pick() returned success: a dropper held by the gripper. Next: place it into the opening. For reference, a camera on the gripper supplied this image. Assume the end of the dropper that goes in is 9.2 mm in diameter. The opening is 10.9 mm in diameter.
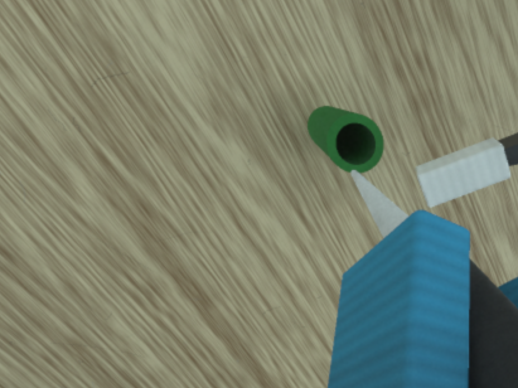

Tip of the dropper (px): [354, 173]
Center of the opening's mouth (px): [355, 144]
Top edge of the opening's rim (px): [354, 122]
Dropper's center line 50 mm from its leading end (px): [422, 260]

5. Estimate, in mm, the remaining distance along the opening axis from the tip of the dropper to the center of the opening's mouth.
Can't tell exactly when looking along the axis: probably 3 to 18 mm. A side view would settle it.
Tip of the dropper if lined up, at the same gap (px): [360, 147]
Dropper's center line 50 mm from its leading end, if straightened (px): [403, 218]
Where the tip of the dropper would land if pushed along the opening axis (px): [349, 169]

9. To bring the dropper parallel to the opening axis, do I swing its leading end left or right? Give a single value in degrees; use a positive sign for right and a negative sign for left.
4

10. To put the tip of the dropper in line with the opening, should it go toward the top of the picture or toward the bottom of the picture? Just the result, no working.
Up

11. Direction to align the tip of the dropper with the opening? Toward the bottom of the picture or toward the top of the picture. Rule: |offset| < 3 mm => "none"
Up

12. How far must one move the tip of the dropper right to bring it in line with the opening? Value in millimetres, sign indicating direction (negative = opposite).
2.2

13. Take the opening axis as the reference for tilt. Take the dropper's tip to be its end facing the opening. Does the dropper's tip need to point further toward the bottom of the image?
Yes
